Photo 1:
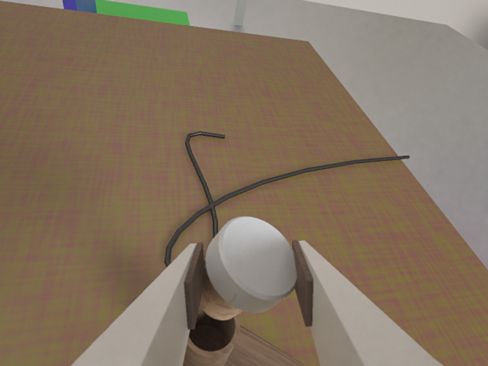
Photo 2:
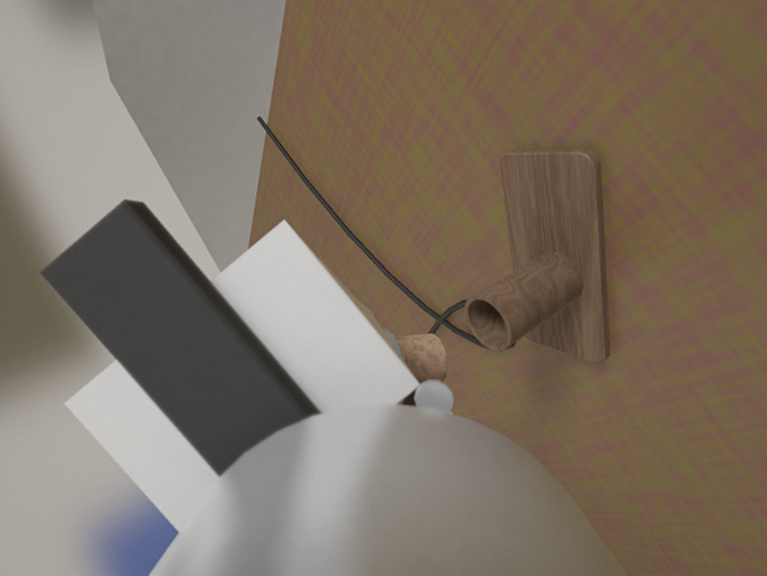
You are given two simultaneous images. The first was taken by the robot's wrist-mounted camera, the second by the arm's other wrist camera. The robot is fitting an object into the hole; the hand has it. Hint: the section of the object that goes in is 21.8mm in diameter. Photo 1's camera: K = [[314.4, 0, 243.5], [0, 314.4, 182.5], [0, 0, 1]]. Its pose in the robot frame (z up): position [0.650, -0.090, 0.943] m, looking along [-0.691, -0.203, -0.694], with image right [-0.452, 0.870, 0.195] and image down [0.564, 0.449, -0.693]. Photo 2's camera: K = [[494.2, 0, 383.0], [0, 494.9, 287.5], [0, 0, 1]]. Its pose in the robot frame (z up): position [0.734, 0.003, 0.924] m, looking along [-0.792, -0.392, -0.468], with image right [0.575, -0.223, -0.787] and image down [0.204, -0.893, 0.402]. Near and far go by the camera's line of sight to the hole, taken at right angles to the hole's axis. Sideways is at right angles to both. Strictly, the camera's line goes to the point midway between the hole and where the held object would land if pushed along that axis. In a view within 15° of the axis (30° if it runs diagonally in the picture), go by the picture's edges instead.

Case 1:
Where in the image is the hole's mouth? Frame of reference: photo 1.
[211, 325]
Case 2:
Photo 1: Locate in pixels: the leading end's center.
[219, 293]
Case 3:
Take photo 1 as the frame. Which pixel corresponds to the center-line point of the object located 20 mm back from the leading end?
[244, 269]
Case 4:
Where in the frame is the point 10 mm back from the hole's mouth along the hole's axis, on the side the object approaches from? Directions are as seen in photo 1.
[214, 316]
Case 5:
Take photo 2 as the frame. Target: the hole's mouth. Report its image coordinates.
[486, 323]
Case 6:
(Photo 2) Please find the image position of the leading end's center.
[433, 358]
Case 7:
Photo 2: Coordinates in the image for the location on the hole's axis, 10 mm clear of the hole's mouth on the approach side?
[470, 333]
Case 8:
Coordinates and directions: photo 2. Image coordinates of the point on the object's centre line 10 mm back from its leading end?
[411, 362]
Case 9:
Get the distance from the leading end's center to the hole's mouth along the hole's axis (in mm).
30.8
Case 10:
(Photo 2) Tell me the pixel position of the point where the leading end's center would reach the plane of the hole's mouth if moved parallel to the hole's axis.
[486, 324]
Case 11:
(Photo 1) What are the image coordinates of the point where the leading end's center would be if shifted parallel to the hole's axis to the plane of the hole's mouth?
[209, 323]
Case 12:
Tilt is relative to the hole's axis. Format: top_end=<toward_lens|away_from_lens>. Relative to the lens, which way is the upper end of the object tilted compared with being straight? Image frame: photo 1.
top_end=away_from_lens
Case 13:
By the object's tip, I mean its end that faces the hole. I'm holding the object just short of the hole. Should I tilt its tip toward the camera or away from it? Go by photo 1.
Away from the camera.
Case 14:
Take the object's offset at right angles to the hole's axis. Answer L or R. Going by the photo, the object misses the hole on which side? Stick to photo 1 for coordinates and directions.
L
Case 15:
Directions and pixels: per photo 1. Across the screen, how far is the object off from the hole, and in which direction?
0.9 mm to the left
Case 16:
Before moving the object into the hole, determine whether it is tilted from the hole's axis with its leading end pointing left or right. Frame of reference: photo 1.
Left
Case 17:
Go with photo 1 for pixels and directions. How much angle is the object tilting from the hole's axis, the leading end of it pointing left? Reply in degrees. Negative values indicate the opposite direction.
17
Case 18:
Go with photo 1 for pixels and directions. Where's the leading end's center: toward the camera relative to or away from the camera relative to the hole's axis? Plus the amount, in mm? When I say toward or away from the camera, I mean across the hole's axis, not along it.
0.3 mm away
